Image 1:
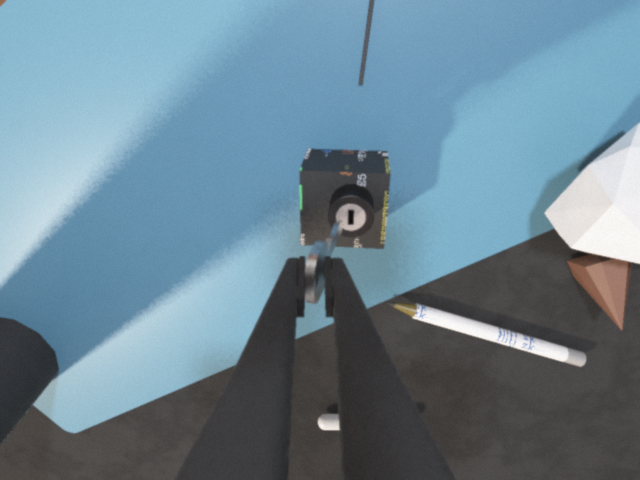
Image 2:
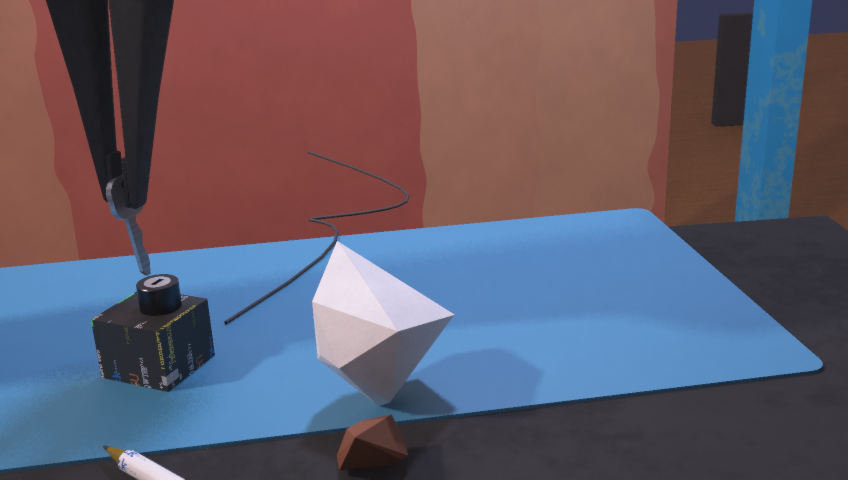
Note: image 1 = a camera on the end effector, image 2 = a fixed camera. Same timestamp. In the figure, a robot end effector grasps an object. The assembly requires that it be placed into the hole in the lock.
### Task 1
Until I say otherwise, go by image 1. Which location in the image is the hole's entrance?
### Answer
(350, 217)
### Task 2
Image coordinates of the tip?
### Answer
(340, 222)
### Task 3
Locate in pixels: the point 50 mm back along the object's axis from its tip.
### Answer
(310, 285)
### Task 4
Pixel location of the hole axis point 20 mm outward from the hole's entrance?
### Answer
(349, 239)
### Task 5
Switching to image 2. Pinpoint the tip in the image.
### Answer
(147, 274)
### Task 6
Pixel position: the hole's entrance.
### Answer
(157, 282)
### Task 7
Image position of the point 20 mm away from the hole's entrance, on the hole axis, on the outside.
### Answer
(151, 245)
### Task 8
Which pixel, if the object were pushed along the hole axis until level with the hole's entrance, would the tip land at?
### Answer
(148, 281)
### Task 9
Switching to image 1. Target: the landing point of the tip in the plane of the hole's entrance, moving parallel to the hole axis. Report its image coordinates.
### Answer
(340, 218)
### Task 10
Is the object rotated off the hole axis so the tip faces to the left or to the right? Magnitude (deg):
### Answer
Right, 9.3°
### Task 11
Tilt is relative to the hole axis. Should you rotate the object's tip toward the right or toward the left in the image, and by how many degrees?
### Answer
Toward the left, 9.3°
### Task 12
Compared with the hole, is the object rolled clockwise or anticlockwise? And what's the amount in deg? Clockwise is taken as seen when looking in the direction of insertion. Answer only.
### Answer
0.0°
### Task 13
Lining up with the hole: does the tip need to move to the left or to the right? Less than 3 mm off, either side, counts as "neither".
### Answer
Right
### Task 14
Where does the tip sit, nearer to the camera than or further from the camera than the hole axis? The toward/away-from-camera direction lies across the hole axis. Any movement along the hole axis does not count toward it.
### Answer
Further
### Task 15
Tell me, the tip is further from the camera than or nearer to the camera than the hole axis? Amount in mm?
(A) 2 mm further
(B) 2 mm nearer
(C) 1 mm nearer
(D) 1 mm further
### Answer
D
